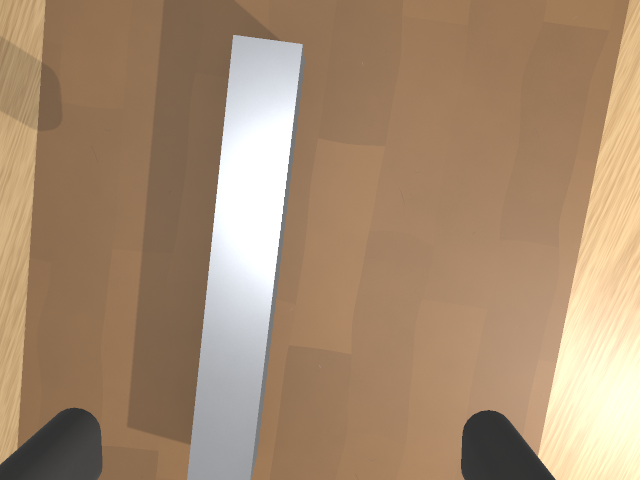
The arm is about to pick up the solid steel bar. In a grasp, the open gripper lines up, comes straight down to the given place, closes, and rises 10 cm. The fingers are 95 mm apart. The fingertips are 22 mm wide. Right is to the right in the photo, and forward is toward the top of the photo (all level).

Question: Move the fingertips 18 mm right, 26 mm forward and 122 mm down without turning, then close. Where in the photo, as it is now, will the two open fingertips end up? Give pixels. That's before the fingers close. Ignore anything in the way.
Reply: [242, 267] and [427, 268]

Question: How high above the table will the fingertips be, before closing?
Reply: 9 mm

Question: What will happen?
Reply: A finger hits the solid steel bar on the way in.

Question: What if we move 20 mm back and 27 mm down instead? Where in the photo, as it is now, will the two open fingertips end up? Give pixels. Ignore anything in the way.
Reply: [144, 456] and [434, 458]

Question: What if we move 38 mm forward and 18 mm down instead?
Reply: [124, 289] and [446, 291]

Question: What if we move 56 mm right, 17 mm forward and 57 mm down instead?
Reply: [316, 322] and [566, 324]

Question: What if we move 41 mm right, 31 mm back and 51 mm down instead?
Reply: [277, 449] and [527, 451]
